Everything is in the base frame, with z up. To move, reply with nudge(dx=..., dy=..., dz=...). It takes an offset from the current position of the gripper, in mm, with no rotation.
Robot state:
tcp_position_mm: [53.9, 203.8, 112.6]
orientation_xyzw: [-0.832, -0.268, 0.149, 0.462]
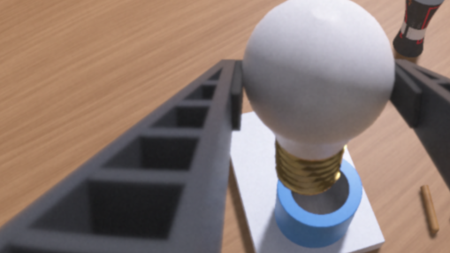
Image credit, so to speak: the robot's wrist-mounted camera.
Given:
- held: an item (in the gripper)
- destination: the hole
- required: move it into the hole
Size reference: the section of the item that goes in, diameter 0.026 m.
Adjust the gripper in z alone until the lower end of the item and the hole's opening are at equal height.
nudge(dx=0.0, dy=0.0, dz=-27.6)
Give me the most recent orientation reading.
[-0.832, -0.268, 0.149, 0.462]
